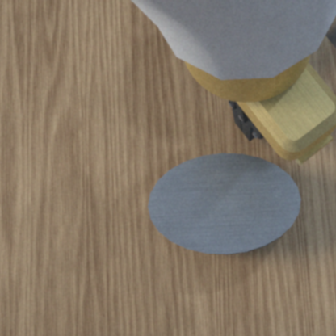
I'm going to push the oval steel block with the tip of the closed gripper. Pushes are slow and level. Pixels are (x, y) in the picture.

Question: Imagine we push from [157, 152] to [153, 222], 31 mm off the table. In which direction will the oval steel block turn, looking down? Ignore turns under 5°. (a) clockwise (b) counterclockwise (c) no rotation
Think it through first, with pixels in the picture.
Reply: In the picture, it goes mostly down.
The center of mass is at [226, 205].
The push's line passes left of the center of mass.
Pushing down, left of the center of mass, turns it counterclockwise.
Answer: b
